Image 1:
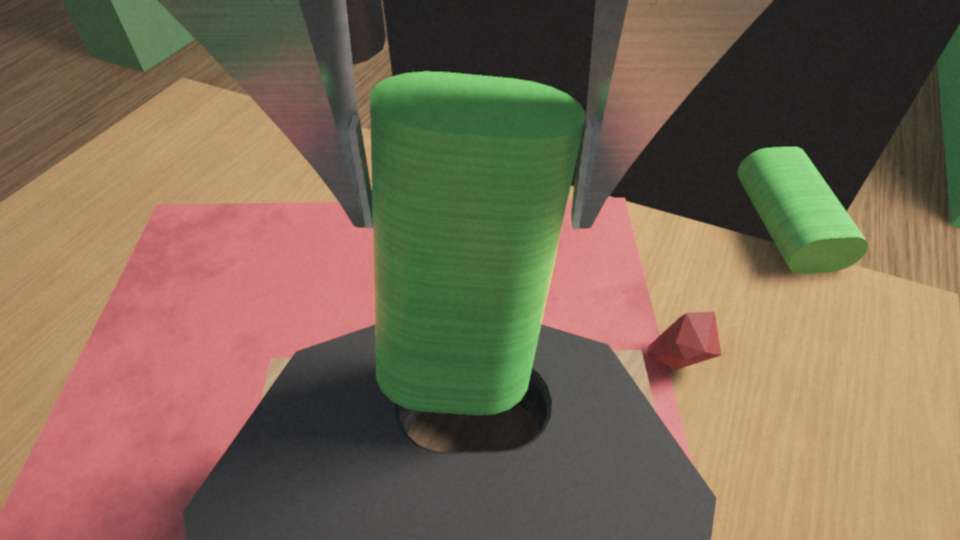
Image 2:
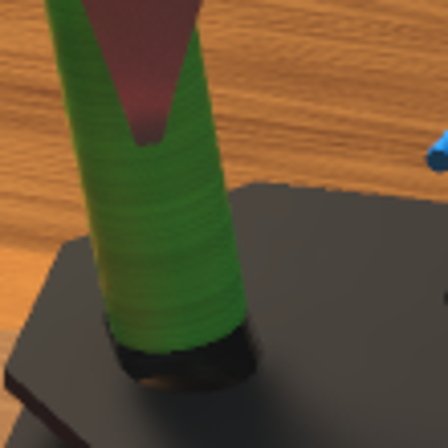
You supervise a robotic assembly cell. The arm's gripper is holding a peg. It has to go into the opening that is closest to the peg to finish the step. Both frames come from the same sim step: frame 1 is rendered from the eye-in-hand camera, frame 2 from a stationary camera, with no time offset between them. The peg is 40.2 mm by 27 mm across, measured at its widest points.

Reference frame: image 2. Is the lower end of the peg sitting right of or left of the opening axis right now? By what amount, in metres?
0.002 m left
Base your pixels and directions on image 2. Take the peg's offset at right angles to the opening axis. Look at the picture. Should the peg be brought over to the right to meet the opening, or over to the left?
right
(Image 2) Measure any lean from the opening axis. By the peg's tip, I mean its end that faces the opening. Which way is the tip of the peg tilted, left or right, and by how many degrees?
Right, 10.3 degrees
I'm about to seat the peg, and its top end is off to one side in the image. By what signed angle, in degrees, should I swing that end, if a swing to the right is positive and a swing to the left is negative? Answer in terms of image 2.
10.3°
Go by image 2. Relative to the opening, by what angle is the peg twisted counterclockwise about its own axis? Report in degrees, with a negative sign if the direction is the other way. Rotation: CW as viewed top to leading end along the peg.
-2.2
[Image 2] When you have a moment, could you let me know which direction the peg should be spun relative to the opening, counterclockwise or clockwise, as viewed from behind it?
Counterclockwise
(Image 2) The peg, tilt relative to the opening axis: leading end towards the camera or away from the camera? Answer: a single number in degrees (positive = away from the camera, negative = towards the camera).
-4.0
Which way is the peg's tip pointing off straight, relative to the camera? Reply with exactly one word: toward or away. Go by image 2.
toward
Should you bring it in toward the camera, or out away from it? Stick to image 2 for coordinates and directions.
Out away from it
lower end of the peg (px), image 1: (452, 371)
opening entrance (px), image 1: (473, 402)
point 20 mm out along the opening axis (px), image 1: (472, 361)
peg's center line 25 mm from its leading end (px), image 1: (459, 300)
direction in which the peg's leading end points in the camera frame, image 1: [-0.09, 0.78, 0.62]
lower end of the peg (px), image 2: (174, 302)
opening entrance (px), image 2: (183, 335)
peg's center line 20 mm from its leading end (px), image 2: (157, 212)
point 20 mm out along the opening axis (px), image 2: (184, 249)
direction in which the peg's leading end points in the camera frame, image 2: [0.16, 0.88, 0.46]
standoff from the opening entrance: 0.011 m
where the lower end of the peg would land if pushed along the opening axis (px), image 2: (174, 350)
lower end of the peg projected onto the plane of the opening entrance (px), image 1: (454, 393)
